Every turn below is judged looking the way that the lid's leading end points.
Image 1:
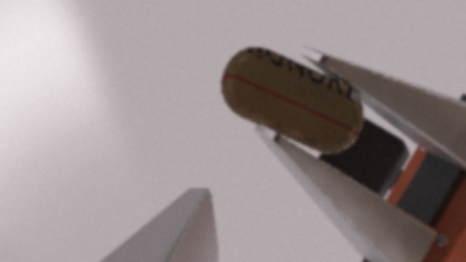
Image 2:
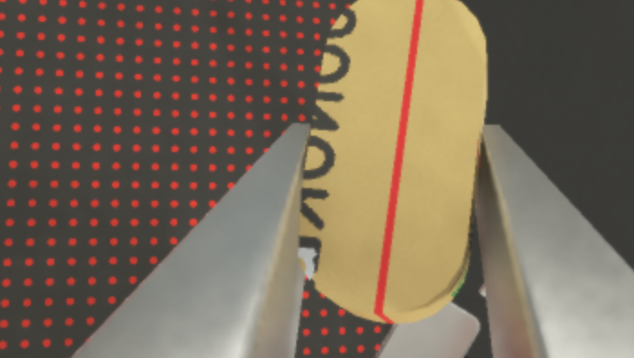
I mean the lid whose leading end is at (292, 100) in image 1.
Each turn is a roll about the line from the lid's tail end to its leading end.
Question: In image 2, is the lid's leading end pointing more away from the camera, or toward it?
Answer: Away
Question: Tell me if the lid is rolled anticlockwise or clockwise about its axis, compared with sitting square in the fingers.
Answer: Clockwise
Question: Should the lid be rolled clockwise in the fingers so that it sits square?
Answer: No
